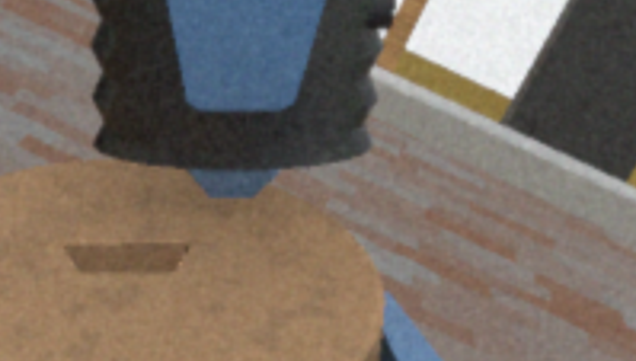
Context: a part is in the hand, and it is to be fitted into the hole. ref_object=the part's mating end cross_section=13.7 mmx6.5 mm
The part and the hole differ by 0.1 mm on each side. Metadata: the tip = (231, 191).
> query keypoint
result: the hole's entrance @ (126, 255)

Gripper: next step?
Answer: Shift the part 12 mm left and 10 mm to the near side. Then guide it straight in.
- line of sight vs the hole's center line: 59°
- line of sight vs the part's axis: 62°
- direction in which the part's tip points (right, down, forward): [-0.01, 0.83, 0.55]
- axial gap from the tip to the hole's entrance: 3 mm
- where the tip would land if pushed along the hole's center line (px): (230, 214)
